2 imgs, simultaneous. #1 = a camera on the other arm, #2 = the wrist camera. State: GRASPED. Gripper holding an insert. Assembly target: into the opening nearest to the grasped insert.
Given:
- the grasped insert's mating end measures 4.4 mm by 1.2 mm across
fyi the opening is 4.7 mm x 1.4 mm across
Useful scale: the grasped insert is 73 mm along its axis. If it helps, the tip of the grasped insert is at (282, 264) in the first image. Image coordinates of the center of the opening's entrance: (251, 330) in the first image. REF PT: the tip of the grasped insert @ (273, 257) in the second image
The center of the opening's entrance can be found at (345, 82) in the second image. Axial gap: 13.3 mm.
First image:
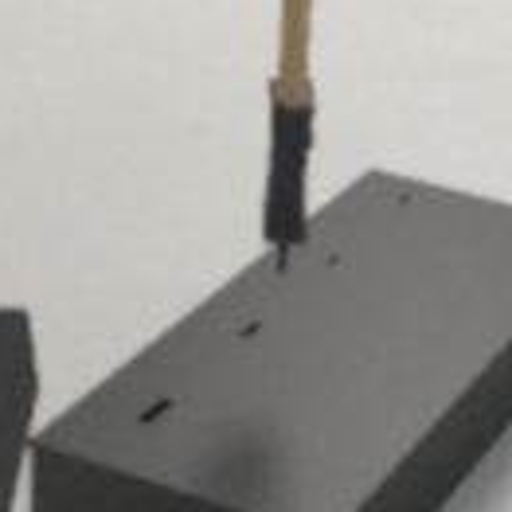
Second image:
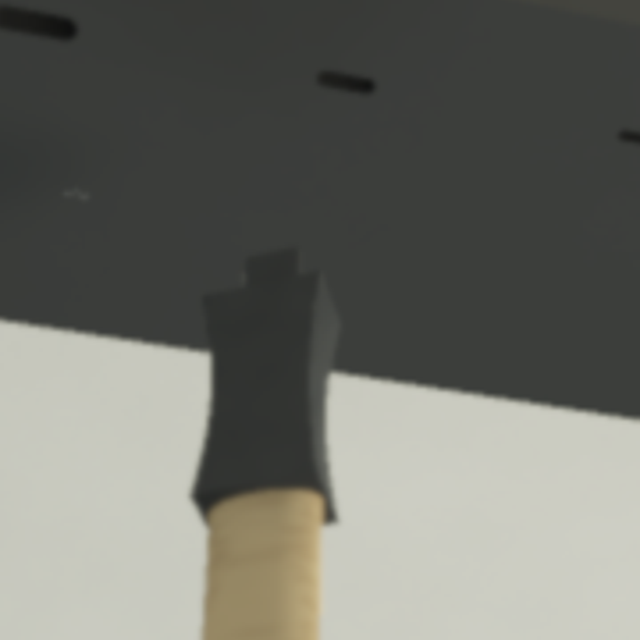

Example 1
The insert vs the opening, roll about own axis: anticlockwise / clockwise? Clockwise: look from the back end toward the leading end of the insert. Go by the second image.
anticlockwise
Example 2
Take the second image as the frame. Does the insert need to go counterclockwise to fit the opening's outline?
No
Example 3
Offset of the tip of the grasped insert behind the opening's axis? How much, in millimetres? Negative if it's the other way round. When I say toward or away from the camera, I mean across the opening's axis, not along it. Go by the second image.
4.8
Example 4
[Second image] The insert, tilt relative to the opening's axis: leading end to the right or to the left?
right
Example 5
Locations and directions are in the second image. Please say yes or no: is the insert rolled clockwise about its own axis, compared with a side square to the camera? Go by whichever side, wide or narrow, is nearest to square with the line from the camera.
no
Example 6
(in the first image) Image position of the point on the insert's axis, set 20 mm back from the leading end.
(290, 120)
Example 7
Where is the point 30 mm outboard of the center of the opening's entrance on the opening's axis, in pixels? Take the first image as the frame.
(259, 119)
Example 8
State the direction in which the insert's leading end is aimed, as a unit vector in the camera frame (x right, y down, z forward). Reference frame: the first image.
[-0.08, 0.88, 0.47]
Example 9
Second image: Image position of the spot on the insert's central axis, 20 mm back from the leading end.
(266, 467)
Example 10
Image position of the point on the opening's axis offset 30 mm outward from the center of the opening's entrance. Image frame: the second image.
(363, 372)
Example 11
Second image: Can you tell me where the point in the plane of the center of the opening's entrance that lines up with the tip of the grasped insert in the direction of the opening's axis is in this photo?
(271, 139)
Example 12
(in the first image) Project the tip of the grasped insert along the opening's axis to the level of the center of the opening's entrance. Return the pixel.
(277, 356)
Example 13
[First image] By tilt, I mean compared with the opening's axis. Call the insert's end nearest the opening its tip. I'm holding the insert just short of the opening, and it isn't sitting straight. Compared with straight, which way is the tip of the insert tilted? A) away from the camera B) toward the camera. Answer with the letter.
A
